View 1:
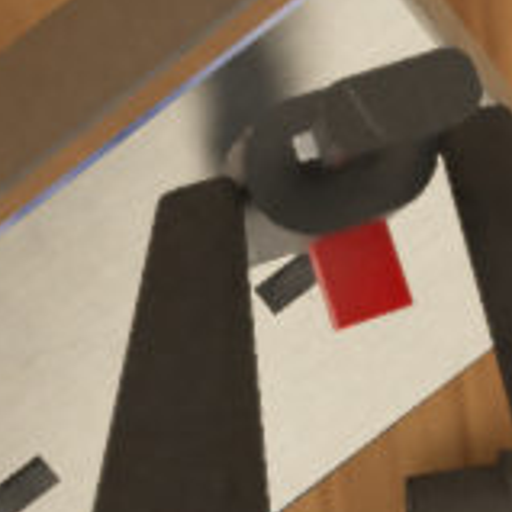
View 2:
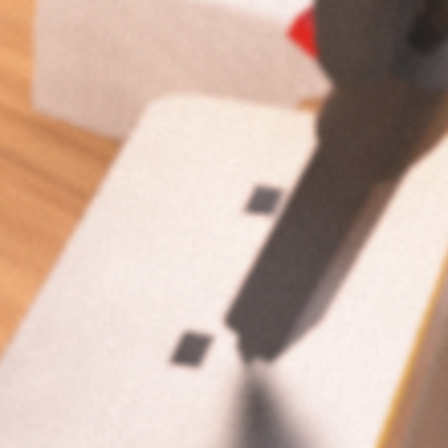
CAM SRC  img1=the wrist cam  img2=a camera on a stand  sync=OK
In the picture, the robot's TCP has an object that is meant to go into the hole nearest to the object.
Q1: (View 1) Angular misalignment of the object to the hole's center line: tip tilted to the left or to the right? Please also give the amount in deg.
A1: Left, 8 degrees
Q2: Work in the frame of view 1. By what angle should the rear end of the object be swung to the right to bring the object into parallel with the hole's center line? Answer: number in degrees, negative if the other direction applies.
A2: -8
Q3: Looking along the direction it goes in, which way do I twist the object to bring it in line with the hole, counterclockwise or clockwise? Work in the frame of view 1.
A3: Twist it 22° counterclockwise.
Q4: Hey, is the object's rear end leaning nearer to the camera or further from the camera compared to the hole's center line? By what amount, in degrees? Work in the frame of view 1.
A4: Nearer, 26 degrees
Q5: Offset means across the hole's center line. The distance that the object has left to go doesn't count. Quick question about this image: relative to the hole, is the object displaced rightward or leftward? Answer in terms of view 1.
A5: It's displaced leftward.
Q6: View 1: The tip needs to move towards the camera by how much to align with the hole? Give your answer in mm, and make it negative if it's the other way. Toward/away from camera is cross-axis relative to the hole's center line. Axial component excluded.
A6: -5.8
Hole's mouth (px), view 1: [293, 279]
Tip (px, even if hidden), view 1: [259, 228]
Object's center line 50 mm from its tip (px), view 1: [339, 156]
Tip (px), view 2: [251, 358]
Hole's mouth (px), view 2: [191, 349]
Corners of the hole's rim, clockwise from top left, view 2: [183, 328], [217, 334], [200, 370], [165, 364]
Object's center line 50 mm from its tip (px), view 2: [428, 41]
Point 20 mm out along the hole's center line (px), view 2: [202, 170]
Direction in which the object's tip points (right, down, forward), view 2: [-0.28, 0.63, 0.72]
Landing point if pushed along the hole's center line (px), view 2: [250, 363]
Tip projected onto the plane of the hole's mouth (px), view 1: [259, 226]
